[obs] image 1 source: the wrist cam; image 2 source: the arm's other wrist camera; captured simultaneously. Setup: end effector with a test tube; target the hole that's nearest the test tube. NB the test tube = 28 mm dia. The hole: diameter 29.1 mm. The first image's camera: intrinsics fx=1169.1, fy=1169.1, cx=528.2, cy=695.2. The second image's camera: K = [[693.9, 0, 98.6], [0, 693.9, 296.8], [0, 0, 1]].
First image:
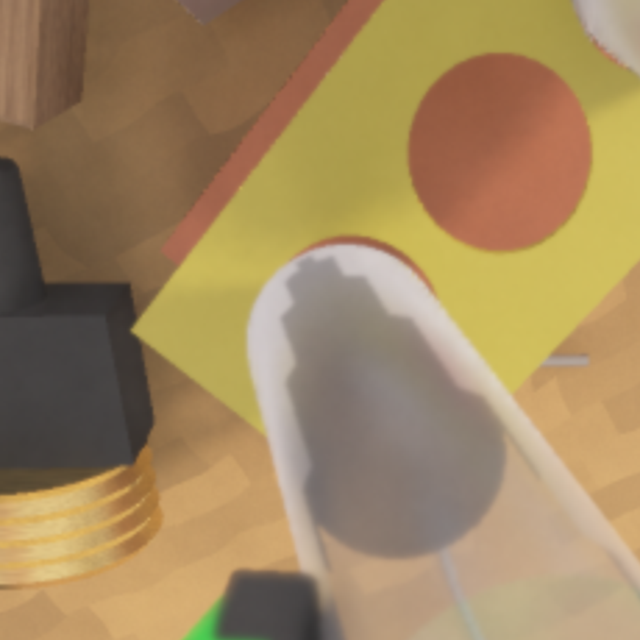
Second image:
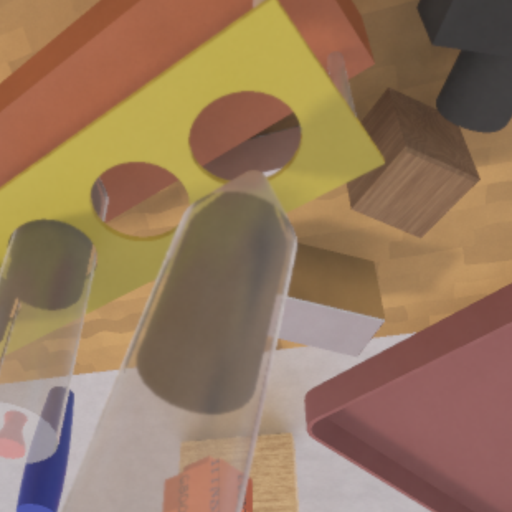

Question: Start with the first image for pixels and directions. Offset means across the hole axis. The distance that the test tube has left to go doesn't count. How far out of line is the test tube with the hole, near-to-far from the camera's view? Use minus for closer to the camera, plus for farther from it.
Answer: -5.3 mm

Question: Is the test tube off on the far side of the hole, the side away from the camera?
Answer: No

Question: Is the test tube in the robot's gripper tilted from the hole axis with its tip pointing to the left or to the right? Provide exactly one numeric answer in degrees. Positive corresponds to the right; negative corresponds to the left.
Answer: -10.6

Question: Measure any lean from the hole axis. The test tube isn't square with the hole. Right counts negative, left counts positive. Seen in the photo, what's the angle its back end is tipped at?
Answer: -10.6°
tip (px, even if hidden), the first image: (324, 299)
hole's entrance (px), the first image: (356, 326)
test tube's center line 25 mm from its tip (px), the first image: (347, 347)
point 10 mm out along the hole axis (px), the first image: (353, 344)
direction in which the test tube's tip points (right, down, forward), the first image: [-0.27, -0.54, 0.80]
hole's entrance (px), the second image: (244, 141)
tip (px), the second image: (254, 181)
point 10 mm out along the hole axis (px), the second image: (244, 163)
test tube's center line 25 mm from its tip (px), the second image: (236, 240)
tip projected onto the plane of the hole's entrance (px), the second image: (253, 164)
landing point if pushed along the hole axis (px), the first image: (327, 286)

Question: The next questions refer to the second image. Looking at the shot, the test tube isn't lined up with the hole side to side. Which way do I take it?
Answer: Left

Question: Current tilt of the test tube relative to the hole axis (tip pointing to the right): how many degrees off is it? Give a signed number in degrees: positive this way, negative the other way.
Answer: 10.6

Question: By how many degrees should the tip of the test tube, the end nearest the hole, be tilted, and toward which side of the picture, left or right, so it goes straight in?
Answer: 10.6° to the left
